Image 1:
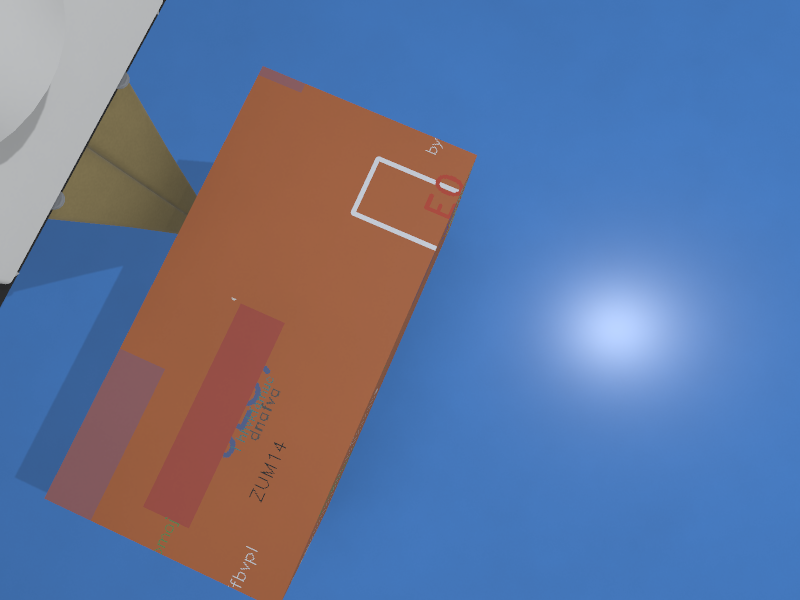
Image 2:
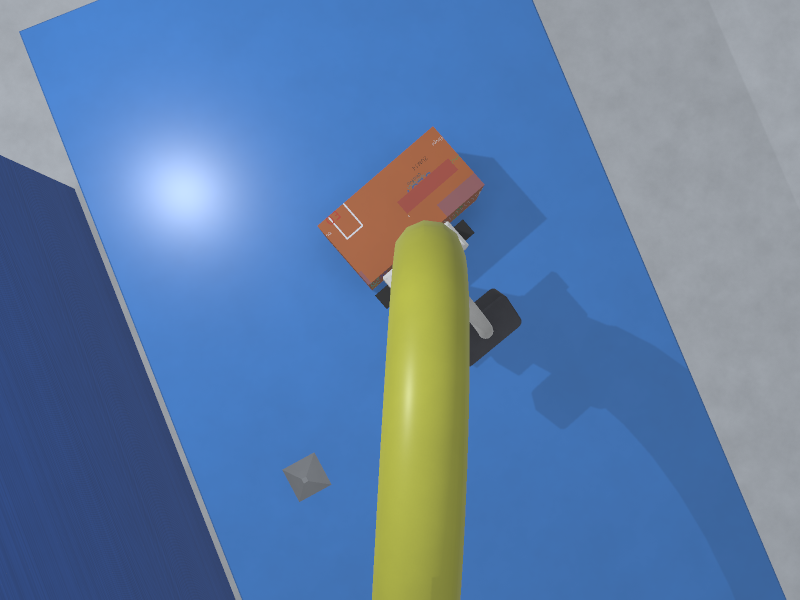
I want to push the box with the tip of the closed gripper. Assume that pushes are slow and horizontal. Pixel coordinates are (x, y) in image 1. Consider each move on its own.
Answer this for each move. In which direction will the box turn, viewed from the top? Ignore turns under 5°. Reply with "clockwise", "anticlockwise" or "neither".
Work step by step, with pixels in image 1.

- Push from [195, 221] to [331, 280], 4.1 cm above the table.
Center of mass: [299, 328]
Looking along the push, its line passes 2.4 cm left of the center of mass.
Pushing on the left turns it clockwise.
Answer: clockwise

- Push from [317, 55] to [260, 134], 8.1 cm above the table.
Center of mass: [299, 328]
Looking along the push, its line passes 4.3 cm right of the center of mass.
Pushing on the right turns it counterclockwise.
Answer: anticlockwise
